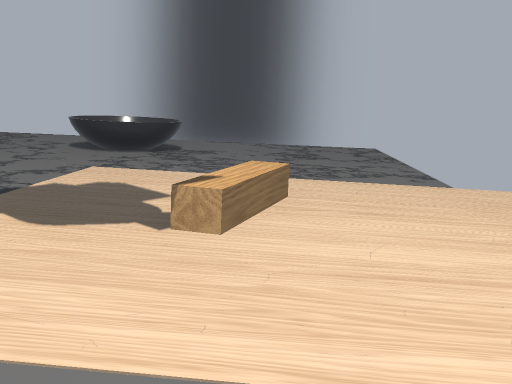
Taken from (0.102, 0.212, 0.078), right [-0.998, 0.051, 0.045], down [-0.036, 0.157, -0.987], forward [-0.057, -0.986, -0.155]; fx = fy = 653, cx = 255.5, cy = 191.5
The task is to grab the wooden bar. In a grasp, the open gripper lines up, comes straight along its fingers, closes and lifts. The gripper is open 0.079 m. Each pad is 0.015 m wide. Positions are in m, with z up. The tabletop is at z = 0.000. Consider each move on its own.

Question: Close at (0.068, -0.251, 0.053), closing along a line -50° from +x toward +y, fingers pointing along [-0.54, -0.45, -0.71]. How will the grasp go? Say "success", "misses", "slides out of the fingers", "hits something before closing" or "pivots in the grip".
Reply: misses

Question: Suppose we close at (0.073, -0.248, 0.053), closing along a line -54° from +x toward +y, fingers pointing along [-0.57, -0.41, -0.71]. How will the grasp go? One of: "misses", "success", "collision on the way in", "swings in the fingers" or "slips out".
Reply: misses

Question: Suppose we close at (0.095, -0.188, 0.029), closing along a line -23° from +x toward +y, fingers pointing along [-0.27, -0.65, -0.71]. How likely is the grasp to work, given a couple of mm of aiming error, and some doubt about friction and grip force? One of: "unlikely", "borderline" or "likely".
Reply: borderline

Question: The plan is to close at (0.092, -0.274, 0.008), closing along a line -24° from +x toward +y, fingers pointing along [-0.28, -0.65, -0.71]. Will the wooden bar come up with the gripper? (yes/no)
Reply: no

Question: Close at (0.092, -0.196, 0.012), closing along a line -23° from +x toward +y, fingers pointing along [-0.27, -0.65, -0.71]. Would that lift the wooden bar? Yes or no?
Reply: Yes

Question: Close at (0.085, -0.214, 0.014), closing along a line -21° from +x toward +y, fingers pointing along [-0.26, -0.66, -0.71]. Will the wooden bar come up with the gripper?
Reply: Yes

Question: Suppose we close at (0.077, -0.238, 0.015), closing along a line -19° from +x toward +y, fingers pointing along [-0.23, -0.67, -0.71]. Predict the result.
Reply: It's held firmly, and lifts cleanly.

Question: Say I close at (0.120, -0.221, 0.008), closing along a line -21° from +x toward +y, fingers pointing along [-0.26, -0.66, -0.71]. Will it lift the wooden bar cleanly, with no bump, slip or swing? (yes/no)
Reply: no

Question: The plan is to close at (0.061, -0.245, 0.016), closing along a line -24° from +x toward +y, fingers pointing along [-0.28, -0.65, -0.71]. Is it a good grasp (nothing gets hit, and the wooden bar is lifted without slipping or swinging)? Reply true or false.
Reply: true

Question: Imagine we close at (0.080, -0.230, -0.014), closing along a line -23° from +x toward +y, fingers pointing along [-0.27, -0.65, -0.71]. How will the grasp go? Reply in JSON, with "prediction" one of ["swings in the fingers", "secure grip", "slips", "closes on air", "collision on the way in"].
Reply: {"prediction": "collision on the way in"}
